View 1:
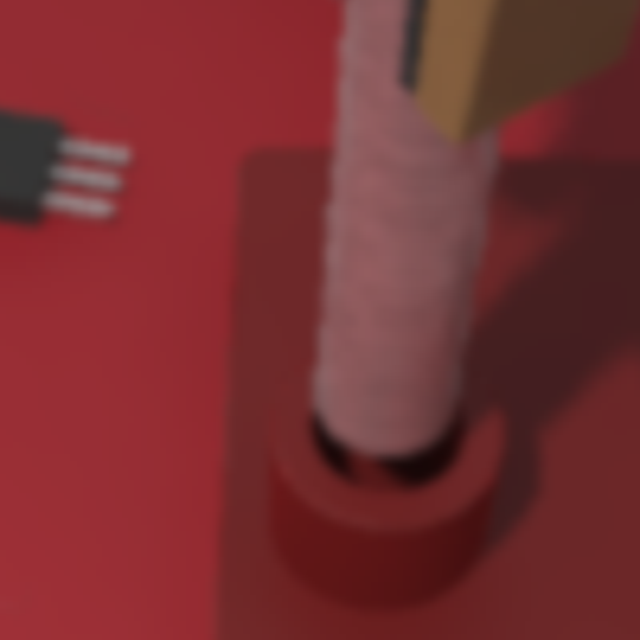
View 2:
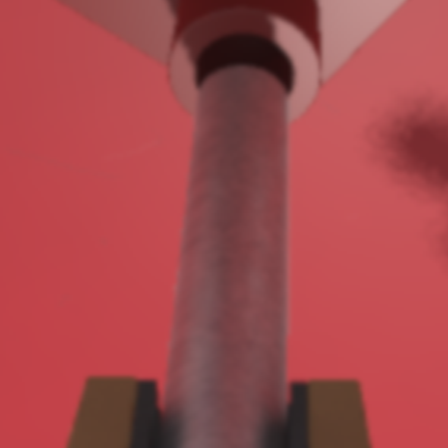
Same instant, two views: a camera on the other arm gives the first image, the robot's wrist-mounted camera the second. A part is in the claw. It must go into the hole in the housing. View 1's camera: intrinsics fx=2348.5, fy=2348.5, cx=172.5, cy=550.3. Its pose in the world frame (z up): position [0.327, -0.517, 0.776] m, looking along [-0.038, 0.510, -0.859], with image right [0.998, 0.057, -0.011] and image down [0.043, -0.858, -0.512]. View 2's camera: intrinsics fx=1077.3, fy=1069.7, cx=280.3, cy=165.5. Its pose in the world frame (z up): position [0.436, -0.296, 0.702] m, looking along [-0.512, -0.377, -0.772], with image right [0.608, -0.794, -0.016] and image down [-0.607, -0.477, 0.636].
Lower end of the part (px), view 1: (385,396)
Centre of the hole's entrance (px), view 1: (388,427)
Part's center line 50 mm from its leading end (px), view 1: (420,116)
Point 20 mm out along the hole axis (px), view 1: (400,329)
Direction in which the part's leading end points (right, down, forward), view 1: [0.01, 0.50, 0.86]
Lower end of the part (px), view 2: (242,103)
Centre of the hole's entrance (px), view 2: (244,75)
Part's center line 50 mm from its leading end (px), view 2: (230,310)
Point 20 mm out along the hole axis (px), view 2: (239,142)
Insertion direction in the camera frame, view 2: [0.02, -0.64, 0.77]
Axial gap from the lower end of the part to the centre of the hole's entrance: 7.3 mm
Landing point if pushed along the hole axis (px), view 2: (244,80)
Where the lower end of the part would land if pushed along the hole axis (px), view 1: (381,431)
